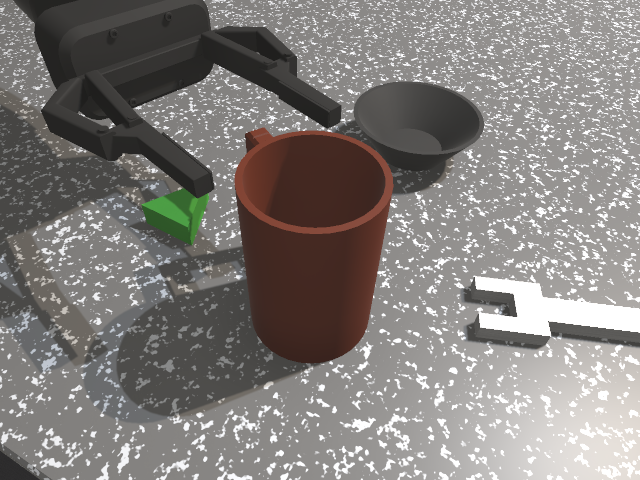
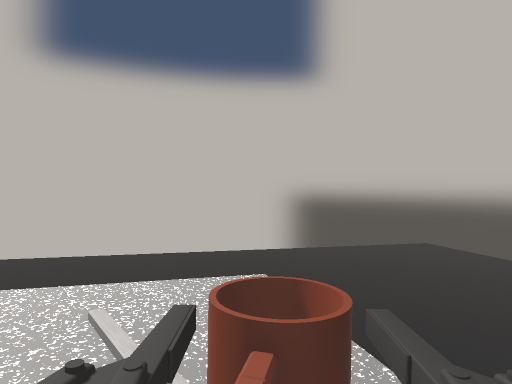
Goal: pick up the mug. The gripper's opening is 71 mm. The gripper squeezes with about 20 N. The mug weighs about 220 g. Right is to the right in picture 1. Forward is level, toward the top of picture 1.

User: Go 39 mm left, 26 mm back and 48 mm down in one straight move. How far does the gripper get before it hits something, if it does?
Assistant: About 25 mm
